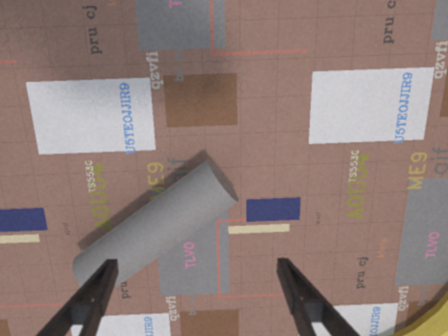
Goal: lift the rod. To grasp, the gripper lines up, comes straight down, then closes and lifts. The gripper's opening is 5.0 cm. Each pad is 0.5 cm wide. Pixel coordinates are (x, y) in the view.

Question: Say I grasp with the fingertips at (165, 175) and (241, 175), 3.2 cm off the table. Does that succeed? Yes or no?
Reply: No
